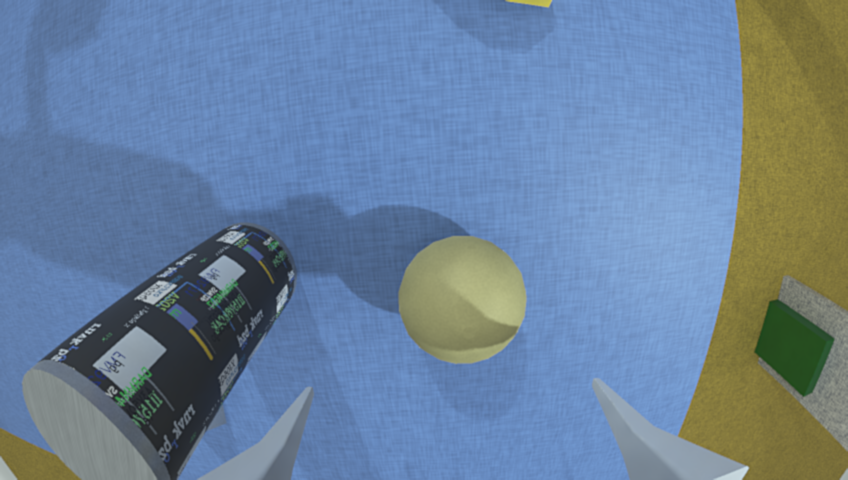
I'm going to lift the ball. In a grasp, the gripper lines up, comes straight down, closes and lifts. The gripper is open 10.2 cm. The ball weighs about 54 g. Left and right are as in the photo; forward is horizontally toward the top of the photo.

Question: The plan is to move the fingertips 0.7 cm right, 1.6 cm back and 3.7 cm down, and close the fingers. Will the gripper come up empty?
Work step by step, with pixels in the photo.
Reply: Open fingertips: (352, 367) and (571, 359)
Their height above the table: 3.7 cm
Way in: clear.
Between the pads: nothing. They close 0.1 cm to the side of it.
Answer: Yes.

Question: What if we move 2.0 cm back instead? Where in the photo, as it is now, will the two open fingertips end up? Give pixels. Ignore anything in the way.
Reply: (321, 429) and (581, 420)
